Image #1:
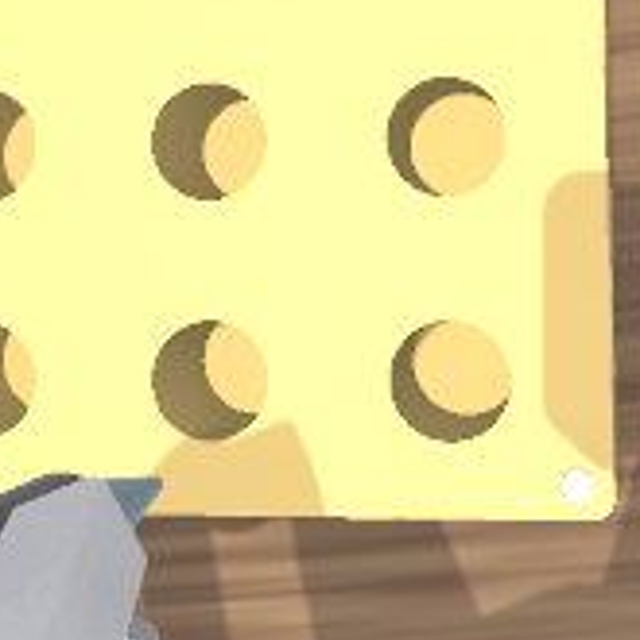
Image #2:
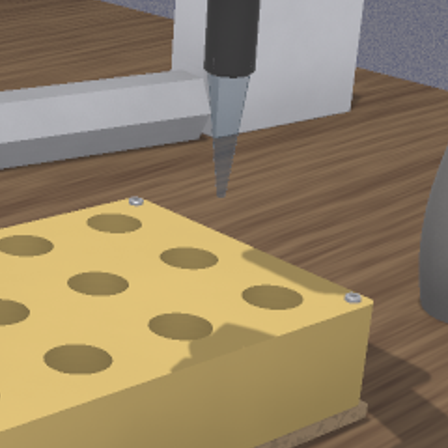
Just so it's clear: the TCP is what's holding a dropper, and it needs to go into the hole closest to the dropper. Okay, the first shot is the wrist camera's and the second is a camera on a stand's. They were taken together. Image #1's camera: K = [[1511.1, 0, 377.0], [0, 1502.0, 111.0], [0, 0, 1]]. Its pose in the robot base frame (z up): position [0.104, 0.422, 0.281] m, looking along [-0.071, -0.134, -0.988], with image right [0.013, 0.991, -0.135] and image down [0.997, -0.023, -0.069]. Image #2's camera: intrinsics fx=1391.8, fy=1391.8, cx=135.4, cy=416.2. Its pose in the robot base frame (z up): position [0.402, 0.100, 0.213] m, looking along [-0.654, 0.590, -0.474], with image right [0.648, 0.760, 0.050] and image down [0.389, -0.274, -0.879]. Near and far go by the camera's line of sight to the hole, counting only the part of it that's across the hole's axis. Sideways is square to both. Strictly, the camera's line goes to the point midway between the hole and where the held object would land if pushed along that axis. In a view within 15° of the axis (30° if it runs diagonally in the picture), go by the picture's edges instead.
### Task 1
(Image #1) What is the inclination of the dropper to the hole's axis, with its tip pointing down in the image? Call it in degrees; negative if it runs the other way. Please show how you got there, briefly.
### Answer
Tip at [154, 484]
10 mm back along its center line: [132, 497]
If it were straight, that would be at [132, 498]
The difference has a component of 1.4 px up in the image
At about 7.97 px/mm, that's 1.4 / 7.97 = 0.2 mm
Its back end leans asin(0.2 / 10) = 1° that way, so its tip points down in the image
=> +1

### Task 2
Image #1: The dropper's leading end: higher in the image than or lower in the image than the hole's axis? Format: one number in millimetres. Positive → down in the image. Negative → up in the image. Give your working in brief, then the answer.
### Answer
Tip at [154, 484], hole at [209, 380]
Gap along the axis ≈ 42.7 mm
Pushed straight in, it lands at [229, 438]
Its miss has a component of 59.9 px down in the image
Scale that way ≈ 6.23 px/mm
Offset = 59.9 / 6.23 = 9.6 mm
=> +9.6
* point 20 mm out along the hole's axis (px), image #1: [176, 395]
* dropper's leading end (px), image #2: [220, 196]
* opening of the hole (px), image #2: [180, 326]
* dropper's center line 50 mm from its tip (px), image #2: [233, 14]
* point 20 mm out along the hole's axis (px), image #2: [185, 263]
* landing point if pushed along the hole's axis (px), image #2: [209, 334]

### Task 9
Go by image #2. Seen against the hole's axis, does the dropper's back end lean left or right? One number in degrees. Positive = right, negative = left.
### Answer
-1
